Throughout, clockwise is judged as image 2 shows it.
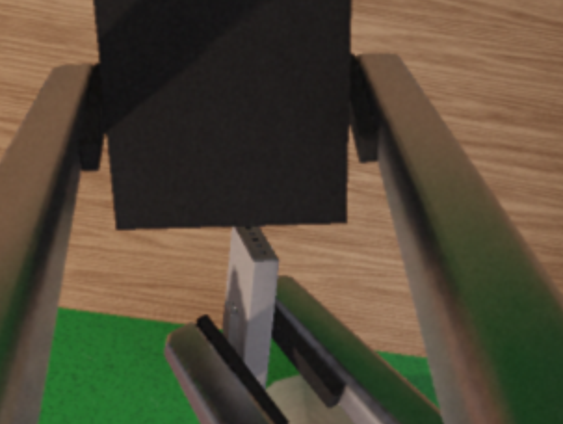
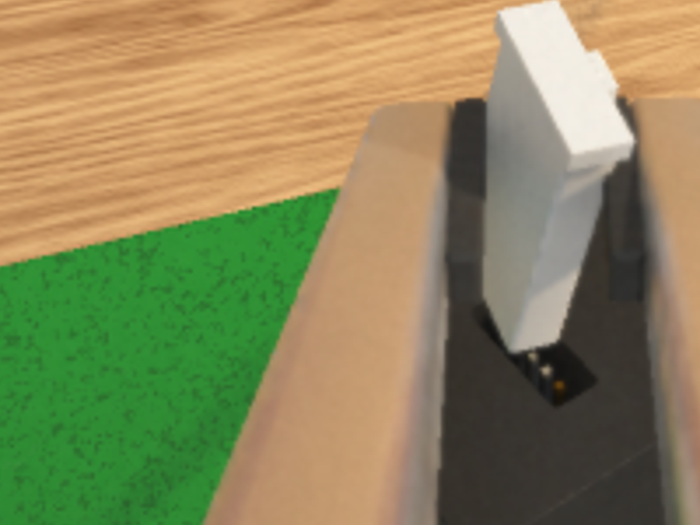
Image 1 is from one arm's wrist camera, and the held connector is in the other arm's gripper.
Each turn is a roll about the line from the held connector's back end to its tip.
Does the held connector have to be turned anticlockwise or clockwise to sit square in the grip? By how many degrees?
22° clockwise

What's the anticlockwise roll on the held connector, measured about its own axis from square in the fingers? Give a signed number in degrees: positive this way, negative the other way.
22
